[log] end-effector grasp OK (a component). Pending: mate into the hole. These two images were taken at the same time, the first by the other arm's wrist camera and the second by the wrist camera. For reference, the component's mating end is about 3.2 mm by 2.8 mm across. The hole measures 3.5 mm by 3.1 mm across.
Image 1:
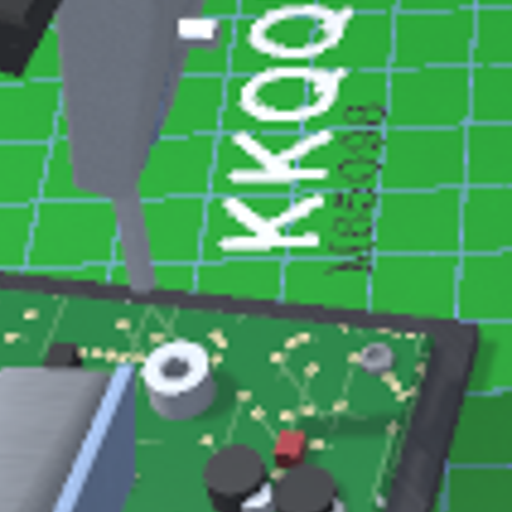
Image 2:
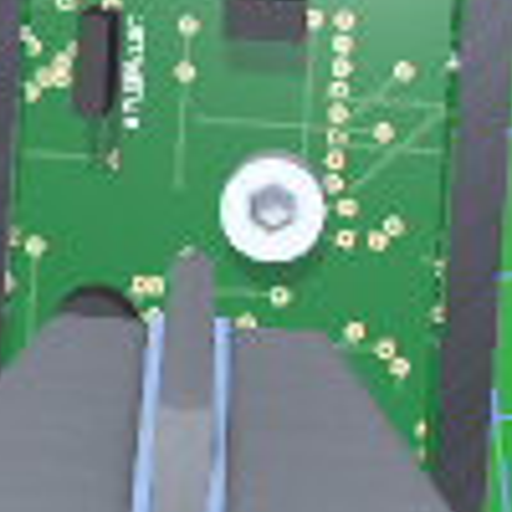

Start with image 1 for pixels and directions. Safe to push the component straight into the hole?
No. Tilt the component's rear end 2° to the left and 3° nearer to the camera, pivoting on its tip. Shift the component 1 mm to the right and 4 mm further from the camera. Then guide it straight in.
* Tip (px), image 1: [143, 284]
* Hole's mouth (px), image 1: [175, 367]
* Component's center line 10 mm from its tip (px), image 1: [130, 218]
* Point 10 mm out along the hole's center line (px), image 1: [161, 310]
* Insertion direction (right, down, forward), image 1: [0.05, 0.74, 0.67]
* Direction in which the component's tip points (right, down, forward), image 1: [0.03, 0.78, 0.62]
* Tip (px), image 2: [192, 272]
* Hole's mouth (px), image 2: [272, 210]
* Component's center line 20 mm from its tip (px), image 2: [187, 347]
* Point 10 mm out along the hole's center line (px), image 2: [266, 235]
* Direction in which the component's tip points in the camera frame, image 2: [0.01, -0.05, 1.00]
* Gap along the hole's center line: 20 mm
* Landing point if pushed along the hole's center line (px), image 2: [212, 220]
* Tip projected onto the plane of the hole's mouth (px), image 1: [173, 397]

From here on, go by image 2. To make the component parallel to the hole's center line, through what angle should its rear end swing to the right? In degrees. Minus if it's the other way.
-3

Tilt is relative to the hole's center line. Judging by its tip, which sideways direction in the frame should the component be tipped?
Right
